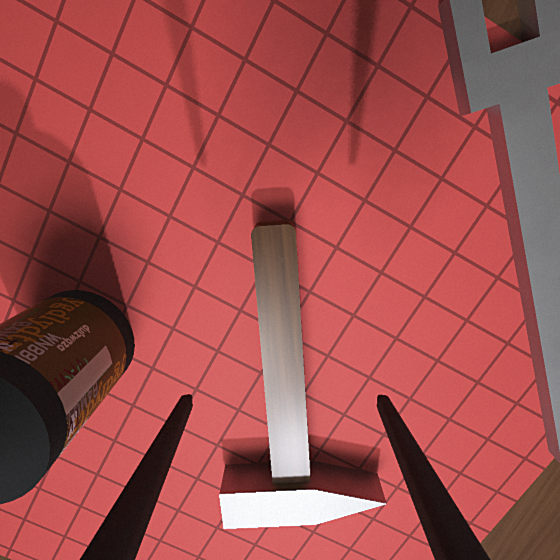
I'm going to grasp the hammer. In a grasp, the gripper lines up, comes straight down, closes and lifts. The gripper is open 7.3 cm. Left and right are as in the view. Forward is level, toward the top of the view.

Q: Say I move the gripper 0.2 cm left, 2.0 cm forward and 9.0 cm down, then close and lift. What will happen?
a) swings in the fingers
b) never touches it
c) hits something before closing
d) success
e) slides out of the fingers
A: a

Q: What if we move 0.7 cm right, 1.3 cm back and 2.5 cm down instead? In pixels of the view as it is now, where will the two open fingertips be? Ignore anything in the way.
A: [221, 396] and [378, 397]

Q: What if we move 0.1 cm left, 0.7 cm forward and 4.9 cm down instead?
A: [211, 335] and [355, 335]

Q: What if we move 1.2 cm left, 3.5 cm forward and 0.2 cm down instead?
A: [158, 314] and [350, 314]

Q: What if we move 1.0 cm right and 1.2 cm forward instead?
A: [217, 373] and [405, 373]

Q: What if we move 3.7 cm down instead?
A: [209, 358] and [360, 358]

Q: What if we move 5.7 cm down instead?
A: [215, 342] and [353, 342]

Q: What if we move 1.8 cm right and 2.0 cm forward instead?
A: [236, 355] and [427, 355]
